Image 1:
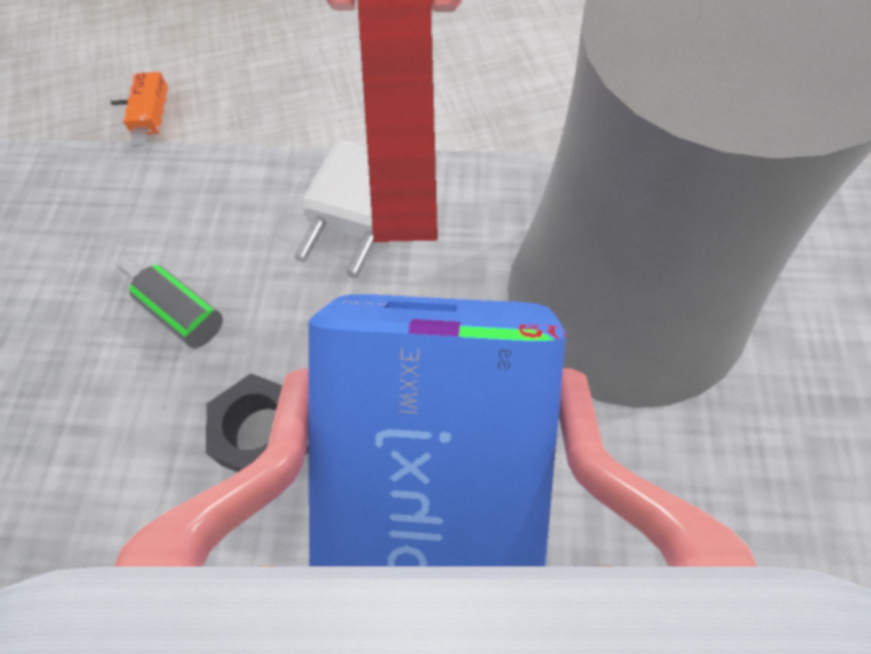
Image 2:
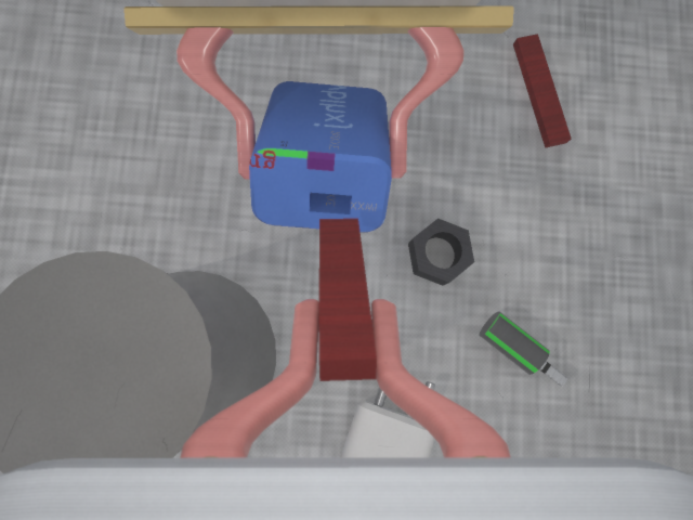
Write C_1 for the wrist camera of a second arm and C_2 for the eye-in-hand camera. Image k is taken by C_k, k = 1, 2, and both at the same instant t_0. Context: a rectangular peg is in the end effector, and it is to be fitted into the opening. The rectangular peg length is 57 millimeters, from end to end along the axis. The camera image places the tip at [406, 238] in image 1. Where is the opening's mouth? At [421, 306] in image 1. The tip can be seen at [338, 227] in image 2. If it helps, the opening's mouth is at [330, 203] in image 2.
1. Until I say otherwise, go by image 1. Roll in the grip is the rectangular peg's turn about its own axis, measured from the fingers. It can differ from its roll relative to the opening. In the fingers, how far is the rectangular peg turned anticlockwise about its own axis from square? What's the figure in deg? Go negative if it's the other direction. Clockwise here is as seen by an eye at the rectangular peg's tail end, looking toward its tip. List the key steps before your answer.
Across its tip, its midline runs from [374, 238] to [438, 237]
Square in the fingers, that would run from [374, 238] to [438, 237]
So it's rolled about 0°
=> 0

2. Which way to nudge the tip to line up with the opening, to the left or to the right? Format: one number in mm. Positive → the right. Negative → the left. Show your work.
Tip at [406, 238], opening at [421, 306]
Gap along the axis ≈ 12.1 mm
Pushed straight in, it lands at [404, 305]
Its miss has a component of 17.3 px to the left
Scale that way ≈ 5.57 px/mm
Offset = 17.3 / 5.57 = 3.1 mm
=> 3.1

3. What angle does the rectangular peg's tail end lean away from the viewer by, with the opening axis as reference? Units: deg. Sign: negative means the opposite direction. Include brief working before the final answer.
If it were straight, the rectangular peg would be seen about 86° from end-on
It's seen about 77° from end-on
Its tail end leans 86 - 77 = 9° toward the viewer, so its tip points away from the viewer
=> -9

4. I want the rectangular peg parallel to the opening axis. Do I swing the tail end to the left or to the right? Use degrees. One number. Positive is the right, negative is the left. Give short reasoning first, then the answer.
Tip at [406, 238]
30 mm back along its center line: [397, 51]
If it were straight, that would be at [411, 55]
The difference has a component of 13.8 px to the left
At about 6.18 px/mm, that's 13.8 / 6.18 = 2.2 mm
Its tail end leans asin(2.2 / 30) = 4° that way, so its tip points to the right
=> 4
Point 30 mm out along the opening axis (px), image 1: [427, 132]
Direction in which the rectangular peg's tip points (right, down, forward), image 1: [0.03, 0.93, 0.36]
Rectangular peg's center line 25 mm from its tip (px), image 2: [342, 276]
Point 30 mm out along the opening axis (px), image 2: [324, 270]
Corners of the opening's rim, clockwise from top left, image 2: [309, 192], [351, 195], [350, 214], [309, 211]
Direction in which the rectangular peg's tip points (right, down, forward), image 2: [-0.04, -0.55, 0.84]
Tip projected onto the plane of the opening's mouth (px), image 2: [340, 202]
